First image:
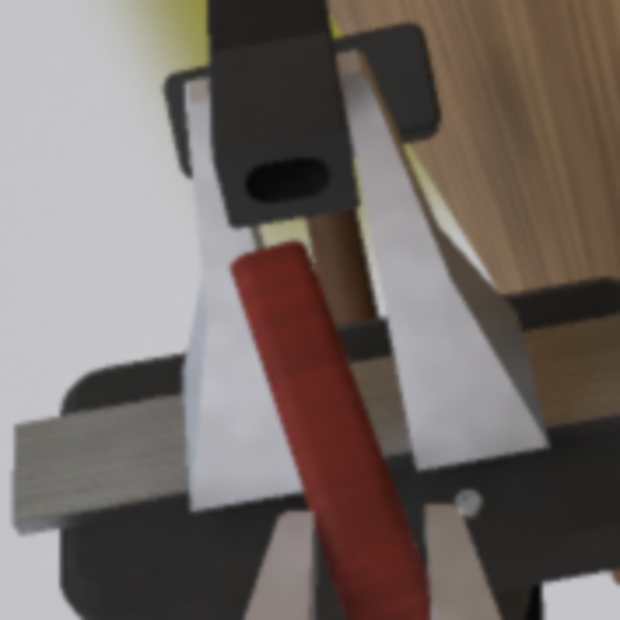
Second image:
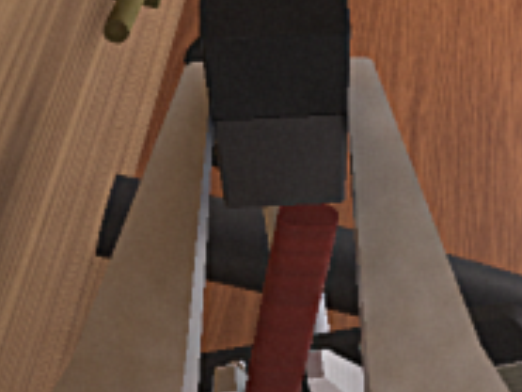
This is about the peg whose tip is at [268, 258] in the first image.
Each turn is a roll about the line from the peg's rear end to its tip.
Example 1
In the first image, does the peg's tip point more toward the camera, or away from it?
Away
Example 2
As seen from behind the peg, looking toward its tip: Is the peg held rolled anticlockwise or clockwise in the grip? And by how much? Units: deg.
Clockwise, 2°
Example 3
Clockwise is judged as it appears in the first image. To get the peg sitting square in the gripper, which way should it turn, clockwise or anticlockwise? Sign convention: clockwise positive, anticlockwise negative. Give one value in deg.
-2
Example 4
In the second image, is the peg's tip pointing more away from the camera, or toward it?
Toward
